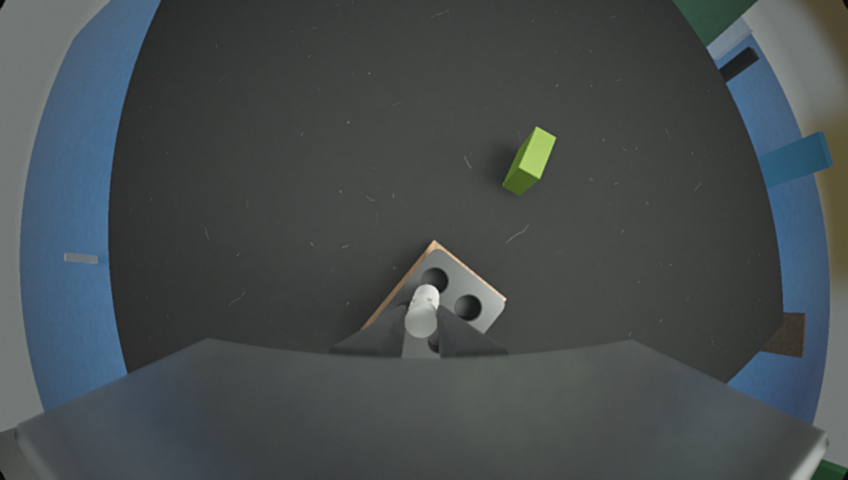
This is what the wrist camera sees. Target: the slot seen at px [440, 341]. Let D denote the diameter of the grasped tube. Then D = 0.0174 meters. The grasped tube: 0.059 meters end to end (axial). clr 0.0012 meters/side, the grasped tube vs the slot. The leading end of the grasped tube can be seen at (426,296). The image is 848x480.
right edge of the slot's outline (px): (453,341)
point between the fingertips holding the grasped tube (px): (421,317)
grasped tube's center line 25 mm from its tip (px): (424,305)
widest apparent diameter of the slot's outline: 26 px
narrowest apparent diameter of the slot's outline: 25 px
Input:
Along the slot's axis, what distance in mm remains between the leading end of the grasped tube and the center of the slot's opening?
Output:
Unclear from nearly end-on: roughly 0 to 13 mm. A look from the side would help.
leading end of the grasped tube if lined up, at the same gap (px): (441,344)
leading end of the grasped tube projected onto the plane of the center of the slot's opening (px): (426,295)
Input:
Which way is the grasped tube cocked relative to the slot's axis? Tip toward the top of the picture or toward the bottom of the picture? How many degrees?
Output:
9.9° up
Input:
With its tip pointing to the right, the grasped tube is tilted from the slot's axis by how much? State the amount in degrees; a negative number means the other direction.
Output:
3.7
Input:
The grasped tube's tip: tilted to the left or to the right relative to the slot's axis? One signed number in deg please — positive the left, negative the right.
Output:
-3.7
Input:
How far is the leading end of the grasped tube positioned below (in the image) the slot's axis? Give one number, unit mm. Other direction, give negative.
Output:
-35.7
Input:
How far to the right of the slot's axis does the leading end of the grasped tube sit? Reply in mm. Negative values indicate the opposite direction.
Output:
-10.7
